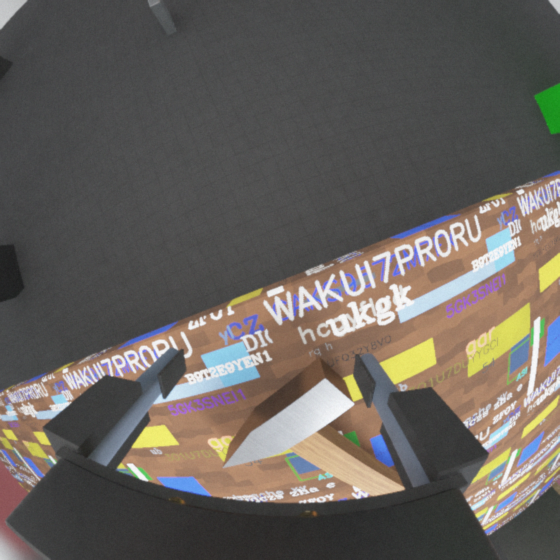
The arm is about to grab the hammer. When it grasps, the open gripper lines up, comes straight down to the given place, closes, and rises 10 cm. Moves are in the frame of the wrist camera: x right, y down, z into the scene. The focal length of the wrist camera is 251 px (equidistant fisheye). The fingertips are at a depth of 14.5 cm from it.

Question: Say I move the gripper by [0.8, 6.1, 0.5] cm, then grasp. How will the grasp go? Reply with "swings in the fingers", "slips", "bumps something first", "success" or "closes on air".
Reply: closes on air

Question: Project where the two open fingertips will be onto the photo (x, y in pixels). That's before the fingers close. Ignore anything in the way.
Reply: [207, 435] and [355, 438]

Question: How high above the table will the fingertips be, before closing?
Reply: 3.6 cm

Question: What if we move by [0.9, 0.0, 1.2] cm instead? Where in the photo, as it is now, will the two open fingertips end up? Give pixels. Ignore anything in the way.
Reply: [203, 355] and [361, 358]

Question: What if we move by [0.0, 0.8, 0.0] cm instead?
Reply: [186, 370] and [353, 376]

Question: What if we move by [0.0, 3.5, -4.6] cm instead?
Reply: [163, 446] and [371, 456]

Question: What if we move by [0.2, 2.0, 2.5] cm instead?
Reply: [202, 374] and [345, 378]

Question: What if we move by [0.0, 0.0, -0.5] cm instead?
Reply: [182, 362] and [356, 367]

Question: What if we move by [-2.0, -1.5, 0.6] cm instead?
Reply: [161, 333] and [322, 341]
